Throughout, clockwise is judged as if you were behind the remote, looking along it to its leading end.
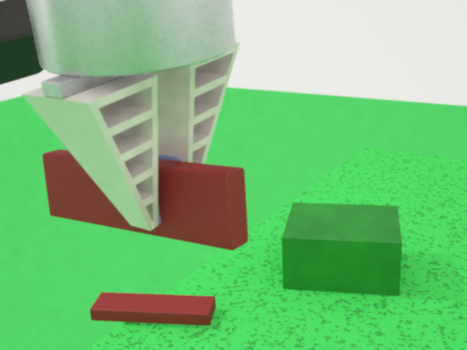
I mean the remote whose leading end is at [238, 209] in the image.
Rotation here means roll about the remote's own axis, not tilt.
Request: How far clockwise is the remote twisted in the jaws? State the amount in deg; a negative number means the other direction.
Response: -8.9
